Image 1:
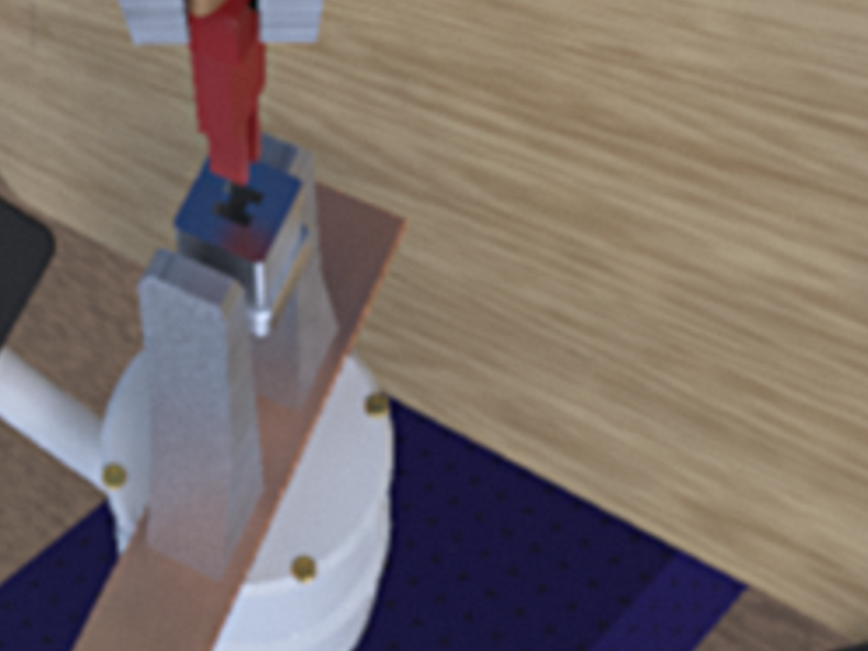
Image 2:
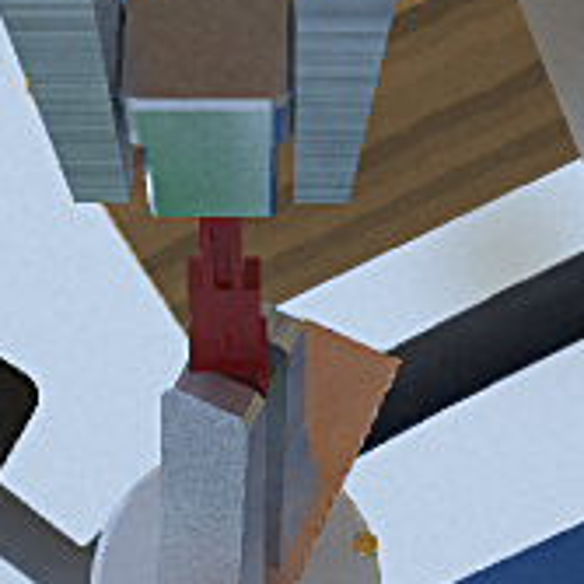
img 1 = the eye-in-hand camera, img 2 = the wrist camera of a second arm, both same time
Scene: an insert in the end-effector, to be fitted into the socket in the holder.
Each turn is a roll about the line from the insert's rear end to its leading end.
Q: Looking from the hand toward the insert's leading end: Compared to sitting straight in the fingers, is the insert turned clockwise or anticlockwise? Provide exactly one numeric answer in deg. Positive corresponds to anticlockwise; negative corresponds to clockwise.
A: -26
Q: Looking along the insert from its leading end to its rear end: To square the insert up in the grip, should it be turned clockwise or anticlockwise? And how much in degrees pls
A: clockwise, 26°
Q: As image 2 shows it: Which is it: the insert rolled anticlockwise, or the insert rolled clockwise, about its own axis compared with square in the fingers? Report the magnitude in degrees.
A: anticlockwise, 26°
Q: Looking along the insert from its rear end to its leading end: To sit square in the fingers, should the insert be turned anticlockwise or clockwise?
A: anticlockwise
